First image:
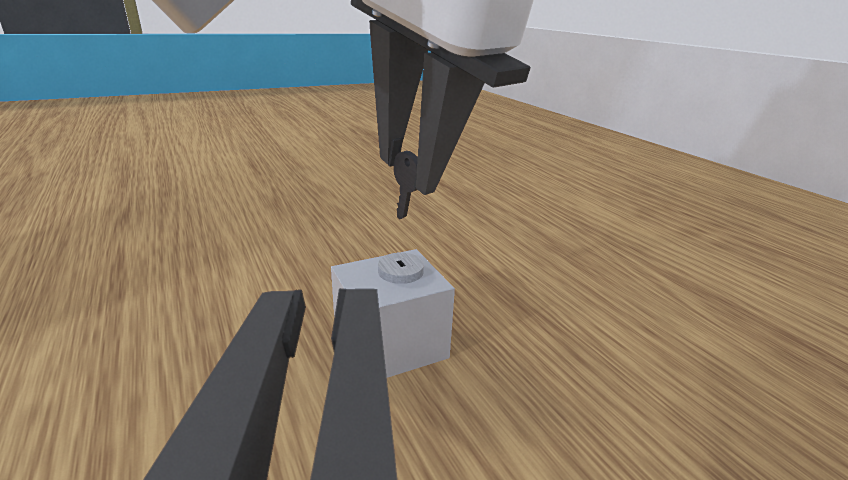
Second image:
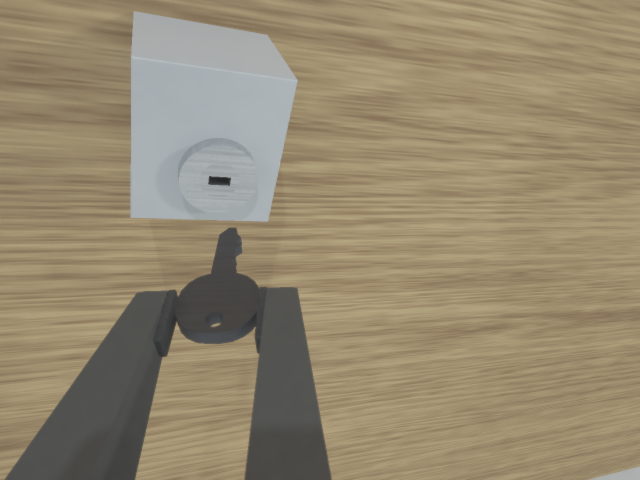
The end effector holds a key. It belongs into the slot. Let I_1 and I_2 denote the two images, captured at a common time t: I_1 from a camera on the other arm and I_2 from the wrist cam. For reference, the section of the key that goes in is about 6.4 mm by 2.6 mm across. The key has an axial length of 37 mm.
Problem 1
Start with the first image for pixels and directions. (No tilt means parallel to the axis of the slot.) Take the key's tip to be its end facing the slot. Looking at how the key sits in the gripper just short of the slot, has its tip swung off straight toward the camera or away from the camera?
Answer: Its tip has swung 12.4° away from the camera.
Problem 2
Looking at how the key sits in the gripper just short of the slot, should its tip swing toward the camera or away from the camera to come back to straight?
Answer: Its tip should swing 12.4° toward the camera.
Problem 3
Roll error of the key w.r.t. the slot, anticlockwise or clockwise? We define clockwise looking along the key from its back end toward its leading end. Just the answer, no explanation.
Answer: Anticlockwise
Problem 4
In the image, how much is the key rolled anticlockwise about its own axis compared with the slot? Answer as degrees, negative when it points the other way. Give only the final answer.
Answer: +14.5
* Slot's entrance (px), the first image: (401, 263)
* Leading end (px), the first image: (400, 217)
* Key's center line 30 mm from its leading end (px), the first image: (409, 167)
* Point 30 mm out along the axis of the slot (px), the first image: (401, 212)
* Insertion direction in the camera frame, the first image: [-0.03, 0.89, 0.46]
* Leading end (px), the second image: (233, 231)
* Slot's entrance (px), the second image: (219, 180)
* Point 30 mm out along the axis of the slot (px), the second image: (233, 240)
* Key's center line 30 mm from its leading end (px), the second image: (217, 314)
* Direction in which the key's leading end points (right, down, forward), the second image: [-0.03, -0.62, 0.78]
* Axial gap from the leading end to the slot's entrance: 27 mm
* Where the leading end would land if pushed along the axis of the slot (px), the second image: (221, 179)
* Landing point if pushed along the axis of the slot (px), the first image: (399, 263)
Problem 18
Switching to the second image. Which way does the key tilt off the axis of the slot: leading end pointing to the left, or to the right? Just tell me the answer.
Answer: Right
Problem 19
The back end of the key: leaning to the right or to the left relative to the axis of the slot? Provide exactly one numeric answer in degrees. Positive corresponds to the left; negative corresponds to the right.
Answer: +14.3
